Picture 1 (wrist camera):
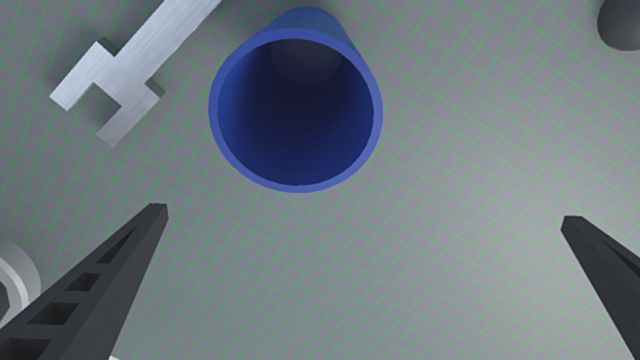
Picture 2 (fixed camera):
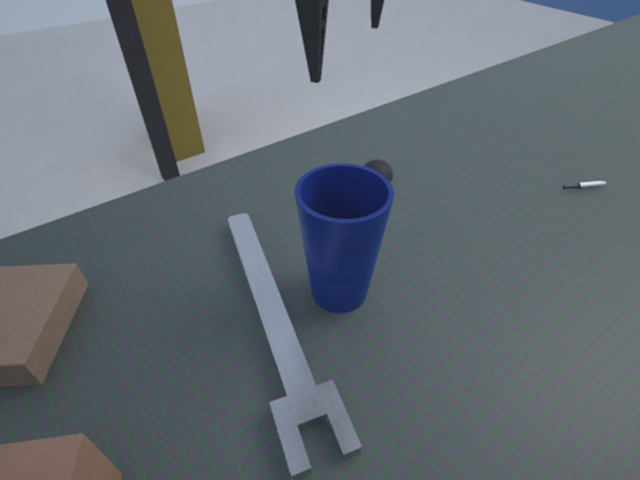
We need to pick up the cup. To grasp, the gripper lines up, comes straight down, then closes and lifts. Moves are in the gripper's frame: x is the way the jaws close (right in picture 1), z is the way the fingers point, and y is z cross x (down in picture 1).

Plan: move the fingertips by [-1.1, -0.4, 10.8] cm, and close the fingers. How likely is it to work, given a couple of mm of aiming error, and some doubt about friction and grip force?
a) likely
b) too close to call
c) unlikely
b
